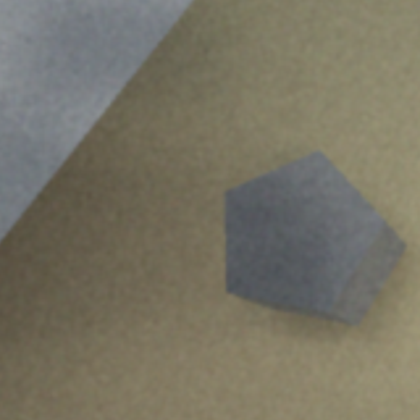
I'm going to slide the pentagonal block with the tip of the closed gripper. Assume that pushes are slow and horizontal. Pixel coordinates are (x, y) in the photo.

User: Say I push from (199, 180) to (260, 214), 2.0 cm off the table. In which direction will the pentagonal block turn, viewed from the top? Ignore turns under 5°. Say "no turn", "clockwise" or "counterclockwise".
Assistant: no turn
